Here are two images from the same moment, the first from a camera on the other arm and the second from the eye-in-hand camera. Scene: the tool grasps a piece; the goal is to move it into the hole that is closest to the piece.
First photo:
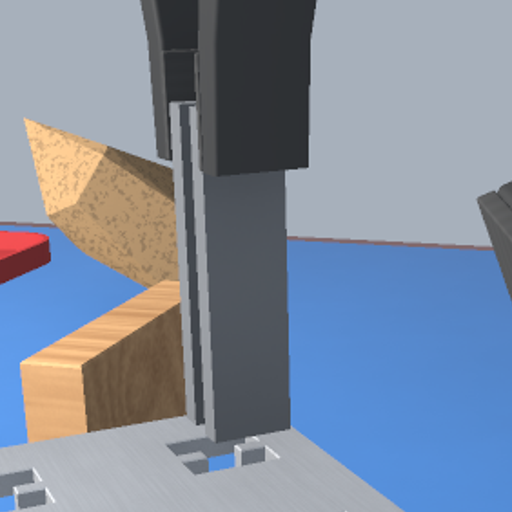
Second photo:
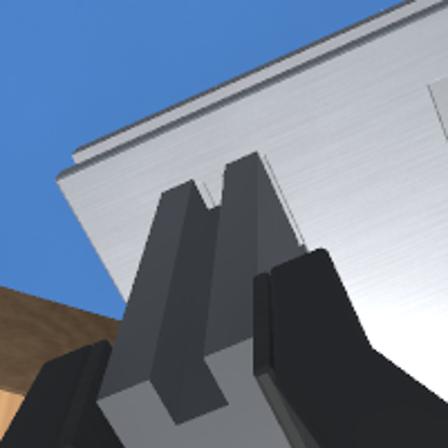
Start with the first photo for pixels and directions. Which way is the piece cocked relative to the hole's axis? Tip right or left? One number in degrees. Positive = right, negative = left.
0
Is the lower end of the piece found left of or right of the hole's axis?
right
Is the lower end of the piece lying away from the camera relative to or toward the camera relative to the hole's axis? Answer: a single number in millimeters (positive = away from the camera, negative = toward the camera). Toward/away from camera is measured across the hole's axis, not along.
0.5
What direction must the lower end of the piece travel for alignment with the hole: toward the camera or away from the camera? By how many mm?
0.5 mm toward
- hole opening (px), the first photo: (221, 450)
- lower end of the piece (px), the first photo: (237, 423)
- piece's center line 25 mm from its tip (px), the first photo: (233, 315)
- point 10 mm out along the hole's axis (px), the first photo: (219, 408)
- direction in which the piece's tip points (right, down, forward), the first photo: [0.03, 0.94, 0.33]
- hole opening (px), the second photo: (236, 227)
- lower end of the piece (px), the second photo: (231, 217)
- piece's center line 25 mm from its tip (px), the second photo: (227, 272)
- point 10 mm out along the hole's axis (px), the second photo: (235, 246)
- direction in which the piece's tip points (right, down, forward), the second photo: [-0.05, -0.44, 0.89]
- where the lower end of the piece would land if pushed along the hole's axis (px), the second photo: (232, 206)
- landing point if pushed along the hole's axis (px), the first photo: (238, 448)
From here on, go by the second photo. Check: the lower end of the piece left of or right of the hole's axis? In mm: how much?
1.0 mm left
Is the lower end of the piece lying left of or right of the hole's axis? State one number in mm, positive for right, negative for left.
-1.0
